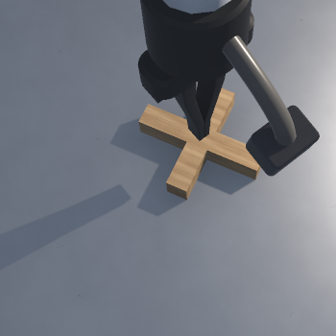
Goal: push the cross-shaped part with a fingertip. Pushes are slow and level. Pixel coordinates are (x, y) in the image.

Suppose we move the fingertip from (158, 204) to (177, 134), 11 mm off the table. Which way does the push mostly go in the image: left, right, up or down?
up

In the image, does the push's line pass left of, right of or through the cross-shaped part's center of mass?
Left of it

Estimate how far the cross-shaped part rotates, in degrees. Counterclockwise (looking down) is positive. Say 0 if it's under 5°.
-29
